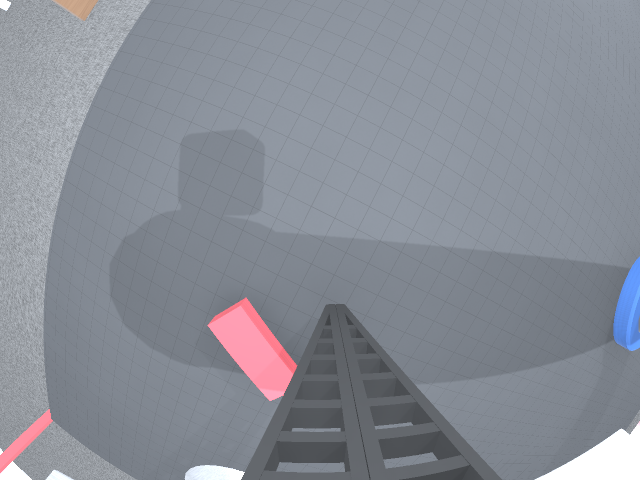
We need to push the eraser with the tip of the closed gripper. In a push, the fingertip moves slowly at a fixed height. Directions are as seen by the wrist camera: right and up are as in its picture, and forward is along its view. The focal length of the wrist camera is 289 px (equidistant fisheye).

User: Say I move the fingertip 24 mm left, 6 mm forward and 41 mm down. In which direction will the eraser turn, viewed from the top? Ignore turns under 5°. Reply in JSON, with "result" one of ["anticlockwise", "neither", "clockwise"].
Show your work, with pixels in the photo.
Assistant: The push goes from (335, 309) to (288, 380).
In the photo, it goes mostly down.
The center of mass is at (257, 352).
The push's line passes right of the center of mass.
Pushing down, right of the center of mass, turns it clockwise.
Answer: {"result": "clockwise"}
